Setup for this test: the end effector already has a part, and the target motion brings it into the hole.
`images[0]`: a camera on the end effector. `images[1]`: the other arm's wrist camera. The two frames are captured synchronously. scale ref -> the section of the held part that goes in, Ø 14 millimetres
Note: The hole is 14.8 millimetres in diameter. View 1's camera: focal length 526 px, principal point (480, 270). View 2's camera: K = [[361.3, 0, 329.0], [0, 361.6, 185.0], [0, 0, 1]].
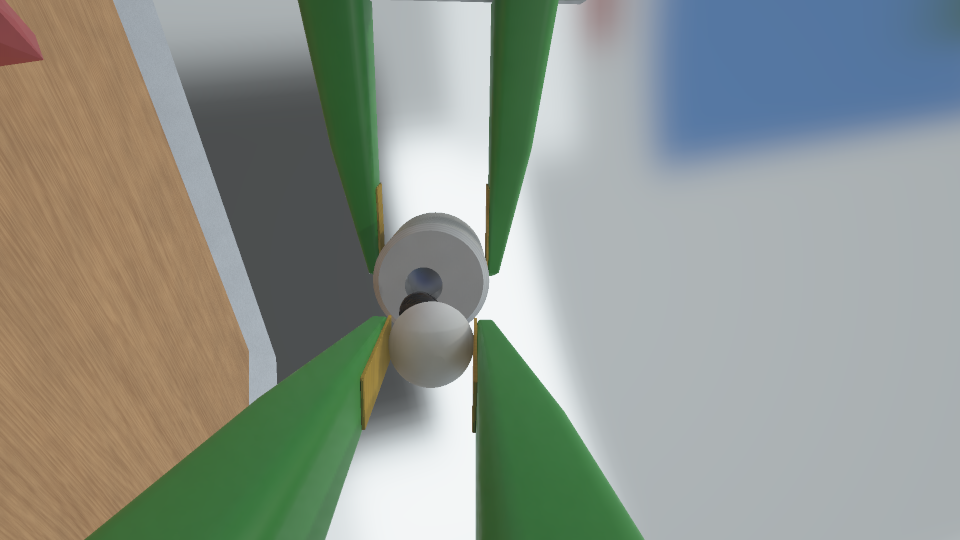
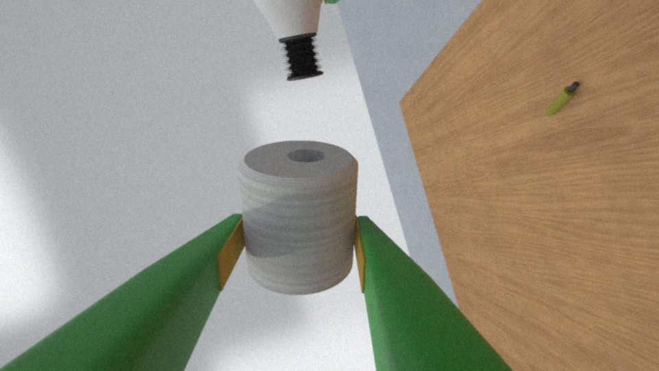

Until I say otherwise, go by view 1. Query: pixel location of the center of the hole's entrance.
(423, 285)
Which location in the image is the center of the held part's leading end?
(419, 310)
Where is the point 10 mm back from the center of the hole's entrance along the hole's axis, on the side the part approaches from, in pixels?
(422, 292)
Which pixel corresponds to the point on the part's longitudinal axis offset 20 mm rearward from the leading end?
(427, 332)
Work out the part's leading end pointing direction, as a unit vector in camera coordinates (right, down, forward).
[-0.23, -0.26, 0.94]
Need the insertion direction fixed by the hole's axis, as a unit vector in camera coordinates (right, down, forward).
[-0.04, -0.20, 0.98]
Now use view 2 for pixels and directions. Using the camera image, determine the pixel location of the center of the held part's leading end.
(305, 77)
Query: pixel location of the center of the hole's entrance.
(306, 155)
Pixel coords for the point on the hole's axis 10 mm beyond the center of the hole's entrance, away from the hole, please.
(306, 130)
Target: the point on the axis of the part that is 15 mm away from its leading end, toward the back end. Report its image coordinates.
(296, 32)
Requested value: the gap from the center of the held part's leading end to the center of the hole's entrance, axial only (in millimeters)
29.0
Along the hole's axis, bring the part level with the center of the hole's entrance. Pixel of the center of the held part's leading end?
(306, 154)
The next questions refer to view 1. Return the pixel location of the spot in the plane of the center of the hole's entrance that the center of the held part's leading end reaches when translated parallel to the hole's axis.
(424, 289)
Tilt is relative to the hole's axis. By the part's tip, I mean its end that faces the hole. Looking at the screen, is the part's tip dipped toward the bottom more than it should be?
No
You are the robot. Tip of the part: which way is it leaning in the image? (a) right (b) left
b
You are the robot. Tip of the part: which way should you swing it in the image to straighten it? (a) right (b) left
a
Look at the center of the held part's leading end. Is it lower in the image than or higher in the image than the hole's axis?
lower
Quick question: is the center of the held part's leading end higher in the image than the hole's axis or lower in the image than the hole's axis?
lower
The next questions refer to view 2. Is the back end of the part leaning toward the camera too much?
No
